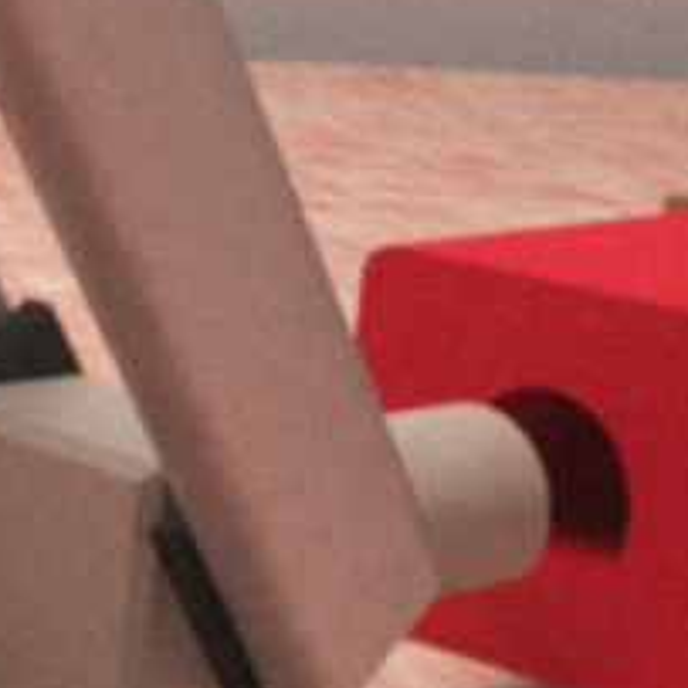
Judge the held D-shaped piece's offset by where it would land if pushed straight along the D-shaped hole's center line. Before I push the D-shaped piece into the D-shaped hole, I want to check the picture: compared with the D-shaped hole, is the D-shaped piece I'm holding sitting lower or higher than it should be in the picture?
higher

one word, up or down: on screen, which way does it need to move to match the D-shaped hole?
down

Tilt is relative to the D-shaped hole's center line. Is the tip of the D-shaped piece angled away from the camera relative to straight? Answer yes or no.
no

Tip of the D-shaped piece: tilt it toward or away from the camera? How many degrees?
Away, 2°

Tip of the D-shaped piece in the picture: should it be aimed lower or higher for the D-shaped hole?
higher

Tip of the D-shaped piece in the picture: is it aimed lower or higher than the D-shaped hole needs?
lower

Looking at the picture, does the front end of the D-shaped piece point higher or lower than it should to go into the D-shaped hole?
lower
